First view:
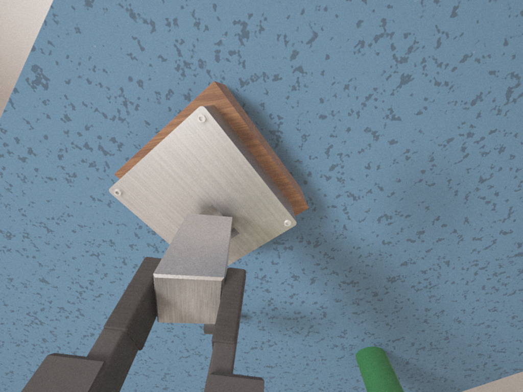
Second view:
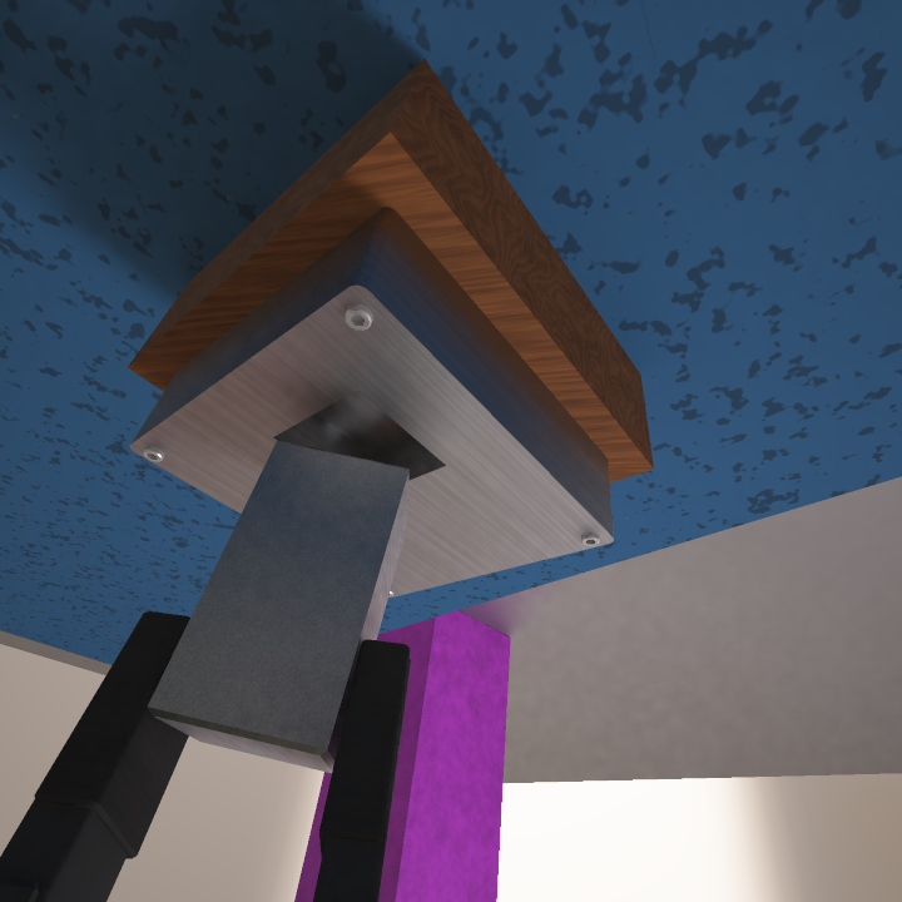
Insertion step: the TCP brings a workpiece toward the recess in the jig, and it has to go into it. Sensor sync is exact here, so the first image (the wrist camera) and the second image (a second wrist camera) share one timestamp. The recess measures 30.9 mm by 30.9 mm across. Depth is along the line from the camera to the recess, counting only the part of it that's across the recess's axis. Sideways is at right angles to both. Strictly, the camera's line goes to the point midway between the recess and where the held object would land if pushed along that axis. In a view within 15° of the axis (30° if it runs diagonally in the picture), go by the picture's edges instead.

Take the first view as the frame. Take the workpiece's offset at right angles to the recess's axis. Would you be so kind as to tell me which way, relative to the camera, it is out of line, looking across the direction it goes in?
Toward the camera
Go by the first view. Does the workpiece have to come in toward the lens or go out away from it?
out
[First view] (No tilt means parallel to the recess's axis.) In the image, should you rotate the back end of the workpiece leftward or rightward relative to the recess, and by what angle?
Leftward, 3°
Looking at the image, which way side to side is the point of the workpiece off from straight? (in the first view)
Left
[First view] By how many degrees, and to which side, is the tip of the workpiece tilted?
3° to the left
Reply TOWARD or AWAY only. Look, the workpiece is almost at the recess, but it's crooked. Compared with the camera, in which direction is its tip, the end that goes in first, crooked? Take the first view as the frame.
AWAY
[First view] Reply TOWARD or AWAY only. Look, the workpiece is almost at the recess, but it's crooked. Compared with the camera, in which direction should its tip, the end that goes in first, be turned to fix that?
TOWARD
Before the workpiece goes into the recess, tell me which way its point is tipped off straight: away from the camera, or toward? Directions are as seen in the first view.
Away
